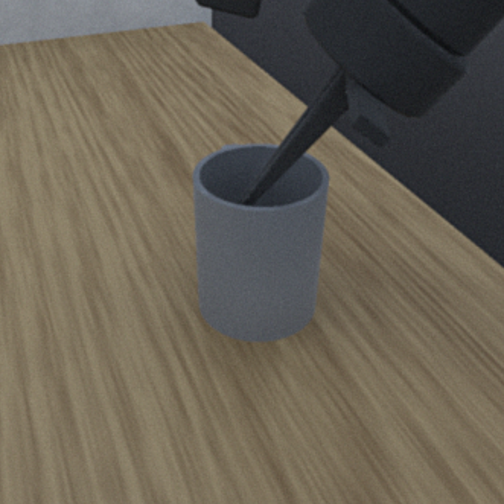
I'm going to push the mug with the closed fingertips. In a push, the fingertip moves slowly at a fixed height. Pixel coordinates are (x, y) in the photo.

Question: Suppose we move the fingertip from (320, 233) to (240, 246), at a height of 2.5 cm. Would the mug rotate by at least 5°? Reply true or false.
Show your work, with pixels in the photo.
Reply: In the photo, it goes mostly left.
The center of mass is at (255, 245). Projected to the push's height, it's at (255, 264).
The push's line passes above the center of mass.
Pushing left, above the center of mass, turns it counterclockwise.
Answer: true
